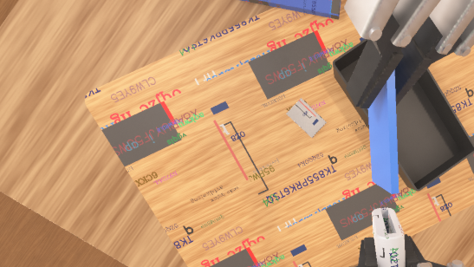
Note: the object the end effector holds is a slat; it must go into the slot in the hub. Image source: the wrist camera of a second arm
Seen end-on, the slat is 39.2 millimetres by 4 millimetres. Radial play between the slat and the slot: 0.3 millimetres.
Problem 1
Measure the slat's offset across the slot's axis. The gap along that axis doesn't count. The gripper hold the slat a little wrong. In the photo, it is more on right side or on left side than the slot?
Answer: Left side
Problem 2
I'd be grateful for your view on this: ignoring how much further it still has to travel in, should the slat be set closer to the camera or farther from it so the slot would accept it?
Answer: closer
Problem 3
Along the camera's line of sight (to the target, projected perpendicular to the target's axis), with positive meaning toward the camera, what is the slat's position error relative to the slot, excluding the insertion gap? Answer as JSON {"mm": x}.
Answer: {"mm": -7.9}
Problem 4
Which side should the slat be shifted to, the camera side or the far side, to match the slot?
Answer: The camera side, 7.9 mm.
